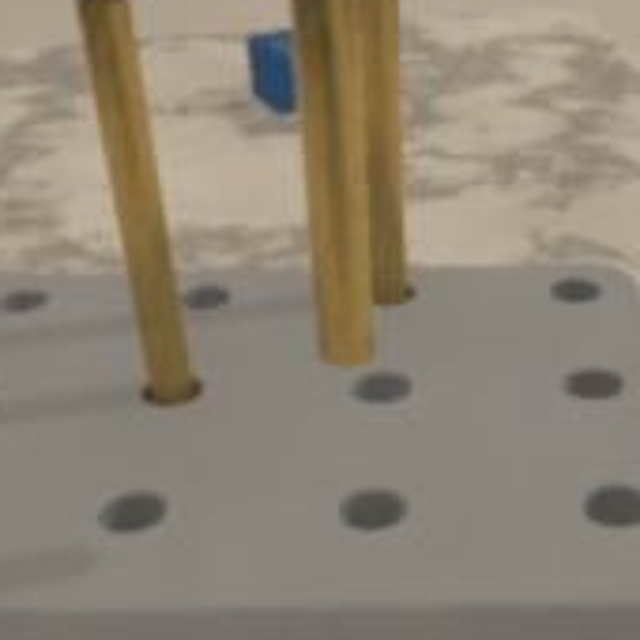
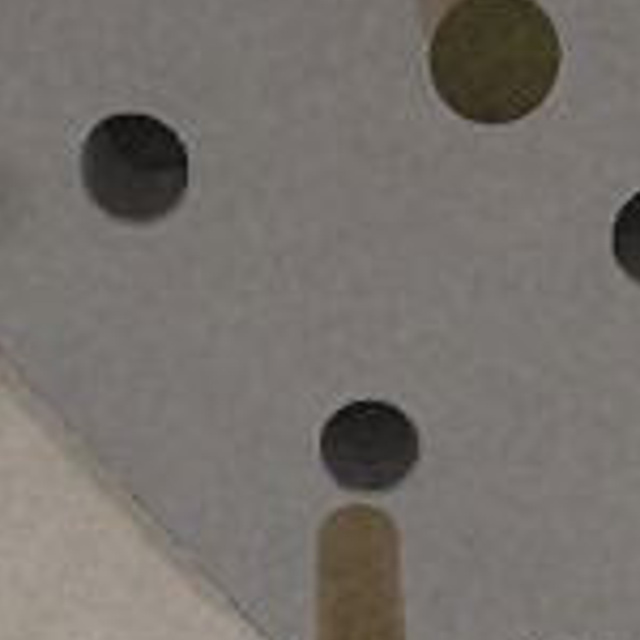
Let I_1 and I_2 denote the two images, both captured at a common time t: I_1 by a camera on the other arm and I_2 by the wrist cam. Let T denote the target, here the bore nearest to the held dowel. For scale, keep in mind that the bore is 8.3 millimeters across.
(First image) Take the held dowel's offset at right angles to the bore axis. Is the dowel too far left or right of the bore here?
left
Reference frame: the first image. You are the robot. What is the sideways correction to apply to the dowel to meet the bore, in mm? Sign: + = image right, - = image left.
+1.8 mm
